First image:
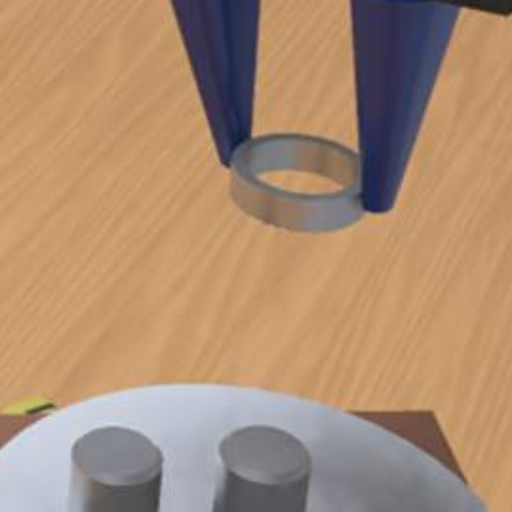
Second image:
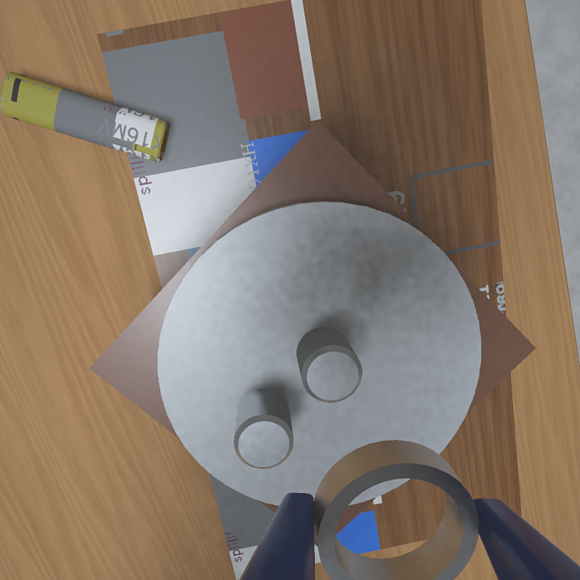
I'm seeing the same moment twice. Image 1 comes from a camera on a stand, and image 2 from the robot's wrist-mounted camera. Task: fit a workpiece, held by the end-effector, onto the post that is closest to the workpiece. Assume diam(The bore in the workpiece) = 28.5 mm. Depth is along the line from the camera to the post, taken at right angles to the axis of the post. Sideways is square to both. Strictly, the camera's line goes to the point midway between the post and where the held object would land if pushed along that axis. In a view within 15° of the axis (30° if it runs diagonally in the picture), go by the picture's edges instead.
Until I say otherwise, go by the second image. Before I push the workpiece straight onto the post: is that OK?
Yes. It's lined up and straight, so guide it straight on.
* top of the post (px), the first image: (266, 448)
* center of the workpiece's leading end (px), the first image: (297, 197)
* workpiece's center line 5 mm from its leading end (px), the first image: (299, 180)
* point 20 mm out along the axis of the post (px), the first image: (273, 388)
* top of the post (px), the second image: (332, 376)
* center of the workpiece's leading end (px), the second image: (387, 507)
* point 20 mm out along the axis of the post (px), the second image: (341, 398)
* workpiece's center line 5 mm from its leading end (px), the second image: (393, 522)
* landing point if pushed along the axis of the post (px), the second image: (332, 374)
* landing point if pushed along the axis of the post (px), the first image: (268, 447)
